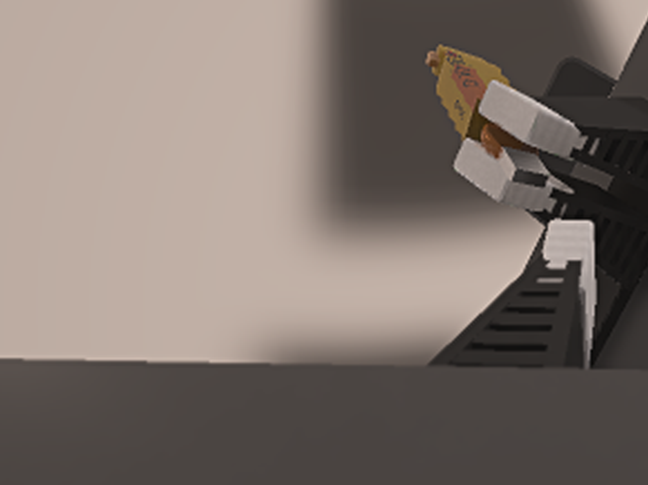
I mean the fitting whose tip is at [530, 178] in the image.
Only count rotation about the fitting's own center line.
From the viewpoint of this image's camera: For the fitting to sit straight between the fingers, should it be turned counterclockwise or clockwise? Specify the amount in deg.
10 deg clockwise
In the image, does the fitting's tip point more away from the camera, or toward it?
toward
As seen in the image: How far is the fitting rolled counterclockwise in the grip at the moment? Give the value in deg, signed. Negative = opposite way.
10
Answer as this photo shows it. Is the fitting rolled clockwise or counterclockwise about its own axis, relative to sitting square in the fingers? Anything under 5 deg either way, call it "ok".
counterclockwise
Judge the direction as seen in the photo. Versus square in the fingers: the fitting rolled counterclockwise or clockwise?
counterclockwise
